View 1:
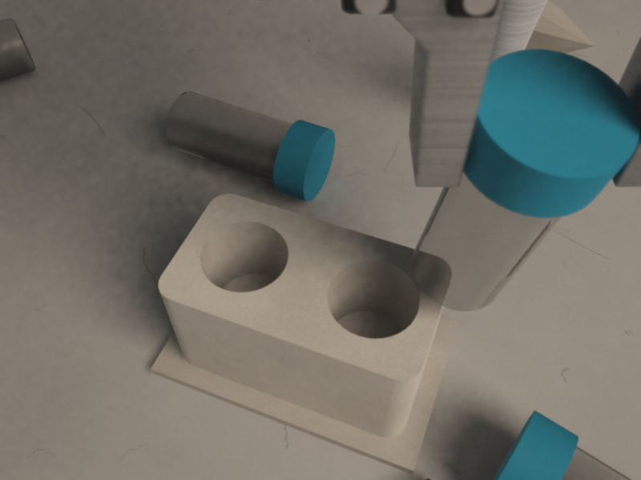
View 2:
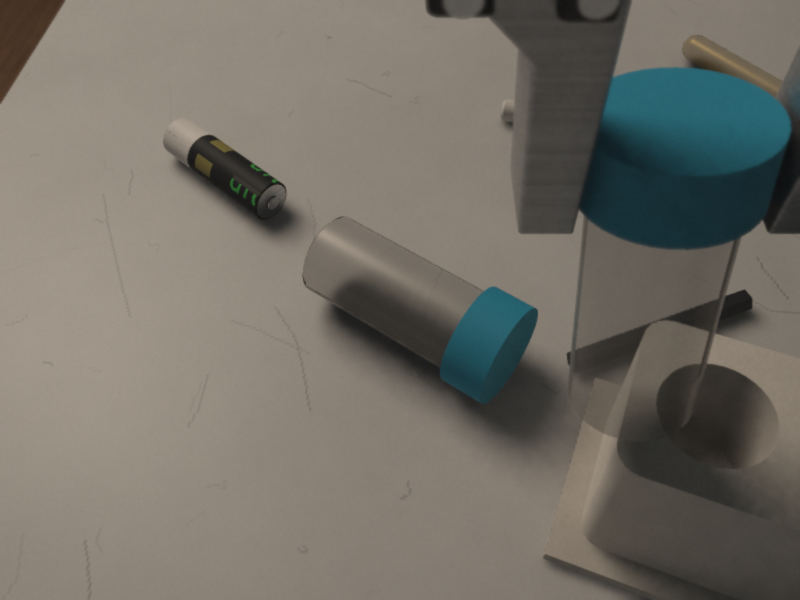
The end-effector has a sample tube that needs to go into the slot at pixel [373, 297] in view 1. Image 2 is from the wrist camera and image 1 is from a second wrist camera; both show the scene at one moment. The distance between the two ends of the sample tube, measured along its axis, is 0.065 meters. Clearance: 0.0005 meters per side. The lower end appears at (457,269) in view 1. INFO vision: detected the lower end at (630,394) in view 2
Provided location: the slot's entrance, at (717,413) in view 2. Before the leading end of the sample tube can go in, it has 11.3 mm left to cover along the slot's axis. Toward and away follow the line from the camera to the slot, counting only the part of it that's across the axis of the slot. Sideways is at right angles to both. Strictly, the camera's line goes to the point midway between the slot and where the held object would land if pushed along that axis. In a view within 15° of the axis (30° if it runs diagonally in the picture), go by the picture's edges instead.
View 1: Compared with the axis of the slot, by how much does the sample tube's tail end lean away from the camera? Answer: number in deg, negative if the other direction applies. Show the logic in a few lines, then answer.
Lower end at (457,269)
50 mm back along its center line: (526,158)
If it were straight, that would be at (498,131)
The difference has a component of 19.3 px closer to the camera
At about 3.32 px/mm, that's 19.3 / 3.32 = 5.8 mm
Its tail end leans asin(5.8 / 50) = 7° that way, so its lower end points farther from the camera
So: -7

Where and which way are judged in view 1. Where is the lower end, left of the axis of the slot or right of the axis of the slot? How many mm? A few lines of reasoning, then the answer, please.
Lower end at (457,269), slot at (373,297)
Gap along the axis ≈ 11.3 mm
Pushed straight in, it lands at (450,292)
Its miss has a component of 74.1 px right
Scale that way ≈ 3.56 px/mm
Offset = 74.1 / 3.56 = 20.8 mm
So: 20.8 mm right

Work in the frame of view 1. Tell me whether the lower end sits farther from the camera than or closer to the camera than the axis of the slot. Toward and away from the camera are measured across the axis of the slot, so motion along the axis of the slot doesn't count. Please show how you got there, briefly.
View 1: lower end at (457,269), slot at (373,297)
View 2: lower end at (630,394), slot at (717,413)
Let g be the gap along the axis, d the offset away from view 1's camera, and s the offset to the right in view 1
s ≈ 20.8 mm
In view 1 it looks 10.5 mm out along the axis: 0.54 g + 0.84 d - 0.09 s = 10.5
In view 2 it looks -5.7 mm out along the axis: 0.59 g - 0.74 d - 0.33 s = -5.7
Solving: g = 11.3 mm, d = 7.5 mm
So: Farther

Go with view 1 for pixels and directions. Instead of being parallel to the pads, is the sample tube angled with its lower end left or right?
Left
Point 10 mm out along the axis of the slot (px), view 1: (375,277)
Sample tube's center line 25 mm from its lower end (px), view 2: (645,307)
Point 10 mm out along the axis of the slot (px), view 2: (732,390)
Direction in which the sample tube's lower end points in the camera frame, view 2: [0.09, 0.72, 0.69]
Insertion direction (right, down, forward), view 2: [0.00, 0.61, 0.79]
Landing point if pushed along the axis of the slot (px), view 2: (617,420)
